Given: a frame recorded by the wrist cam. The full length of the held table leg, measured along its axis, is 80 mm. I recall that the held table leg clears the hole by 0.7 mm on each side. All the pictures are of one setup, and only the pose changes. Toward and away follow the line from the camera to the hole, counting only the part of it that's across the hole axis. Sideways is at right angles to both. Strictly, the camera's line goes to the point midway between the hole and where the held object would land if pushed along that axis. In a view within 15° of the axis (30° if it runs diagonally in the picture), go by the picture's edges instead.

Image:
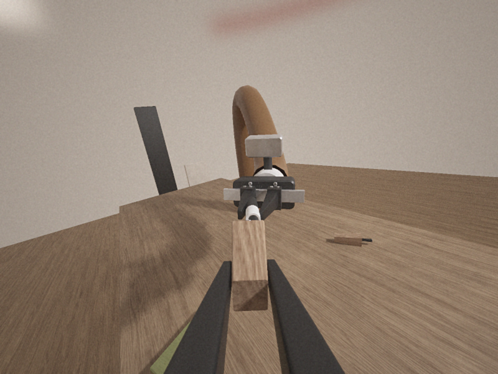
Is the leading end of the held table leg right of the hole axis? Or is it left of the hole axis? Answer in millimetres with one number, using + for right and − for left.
-5
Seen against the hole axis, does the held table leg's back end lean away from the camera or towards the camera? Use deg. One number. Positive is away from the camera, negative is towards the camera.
0
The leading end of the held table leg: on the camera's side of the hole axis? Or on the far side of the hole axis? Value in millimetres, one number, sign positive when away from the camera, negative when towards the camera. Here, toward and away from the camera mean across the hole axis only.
0
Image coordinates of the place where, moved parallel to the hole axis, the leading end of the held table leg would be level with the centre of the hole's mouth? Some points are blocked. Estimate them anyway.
[247, 220]
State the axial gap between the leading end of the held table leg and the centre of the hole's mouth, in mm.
7 mm

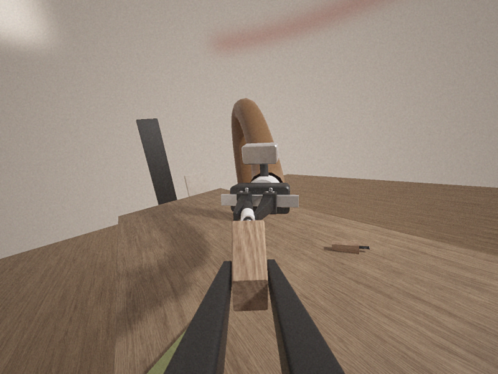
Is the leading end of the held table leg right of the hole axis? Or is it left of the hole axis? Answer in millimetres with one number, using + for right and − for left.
0
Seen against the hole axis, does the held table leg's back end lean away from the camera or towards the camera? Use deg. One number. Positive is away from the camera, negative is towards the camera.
3
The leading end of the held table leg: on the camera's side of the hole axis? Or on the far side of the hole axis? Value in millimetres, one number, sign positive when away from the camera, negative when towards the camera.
-3
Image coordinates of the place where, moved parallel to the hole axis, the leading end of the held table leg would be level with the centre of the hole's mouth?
[247, 218]
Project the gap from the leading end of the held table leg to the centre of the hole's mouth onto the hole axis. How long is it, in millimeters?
Can't tell exactly from this far: about 11 to 30 mm. A closer look would help.

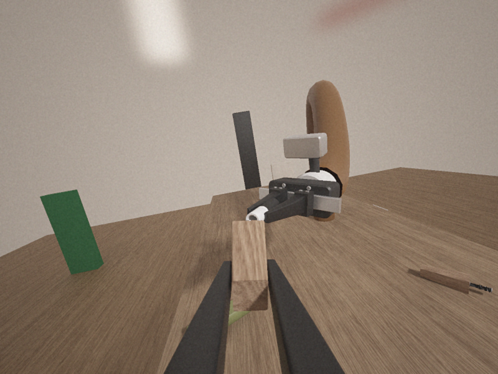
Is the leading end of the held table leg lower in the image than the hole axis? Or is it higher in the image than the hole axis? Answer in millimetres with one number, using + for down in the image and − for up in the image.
0
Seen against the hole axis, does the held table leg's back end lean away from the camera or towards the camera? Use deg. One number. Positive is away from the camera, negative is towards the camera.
-21
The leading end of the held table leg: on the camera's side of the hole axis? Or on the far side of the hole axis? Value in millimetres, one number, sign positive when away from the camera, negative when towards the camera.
0
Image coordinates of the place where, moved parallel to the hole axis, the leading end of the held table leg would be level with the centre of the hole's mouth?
[252, 220]
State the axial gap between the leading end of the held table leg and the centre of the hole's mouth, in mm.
9 mm

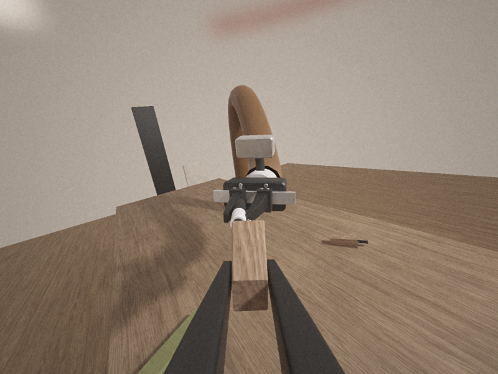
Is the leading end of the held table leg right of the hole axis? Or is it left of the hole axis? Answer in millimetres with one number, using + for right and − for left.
9
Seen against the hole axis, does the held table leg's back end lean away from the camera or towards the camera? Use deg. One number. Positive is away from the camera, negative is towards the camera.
0
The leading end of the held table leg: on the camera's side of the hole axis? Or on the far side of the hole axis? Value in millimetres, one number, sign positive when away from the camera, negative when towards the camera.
-1
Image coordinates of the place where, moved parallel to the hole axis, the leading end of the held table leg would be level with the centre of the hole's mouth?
[248, 223]
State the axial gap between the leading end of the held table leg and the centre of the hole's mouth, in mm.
1 mm
